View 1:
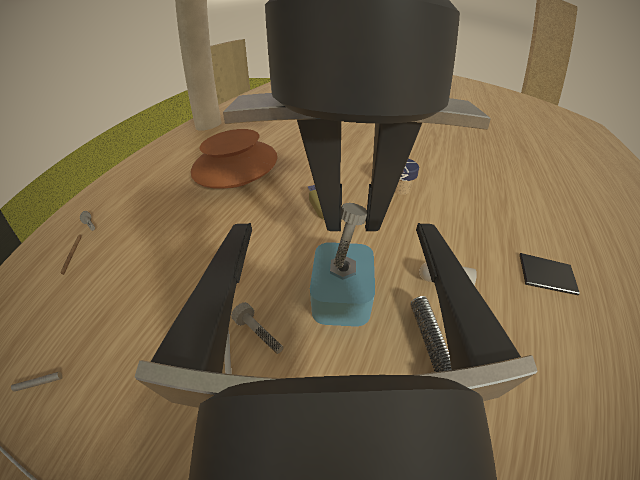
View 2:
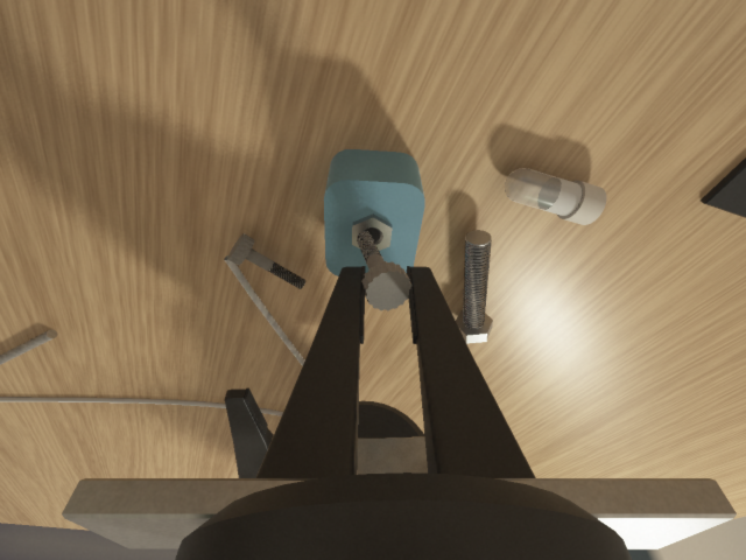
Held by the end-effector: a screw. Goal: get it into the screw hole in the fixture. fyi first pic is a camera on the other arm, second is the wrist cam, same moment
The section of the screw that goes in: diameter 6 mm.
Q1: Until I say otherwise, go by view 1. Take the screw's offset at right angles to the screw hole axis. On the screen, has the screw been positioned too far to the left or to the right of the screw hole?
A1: It has been positioned too far to the left.
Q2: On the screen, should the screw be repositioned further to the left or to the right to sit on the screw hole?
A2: It should be repositioned further to the right.
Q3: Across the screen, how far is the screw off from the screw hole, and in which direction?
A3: 3 mm to the left
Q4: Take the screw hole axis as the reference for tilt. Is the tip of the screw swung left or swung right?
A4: It's swung left.
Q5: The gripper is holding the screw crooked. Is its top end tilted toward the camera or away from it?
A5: away
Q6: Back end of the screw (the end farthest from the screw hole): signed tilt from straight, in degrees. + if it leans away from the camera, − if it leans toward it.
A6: 12°
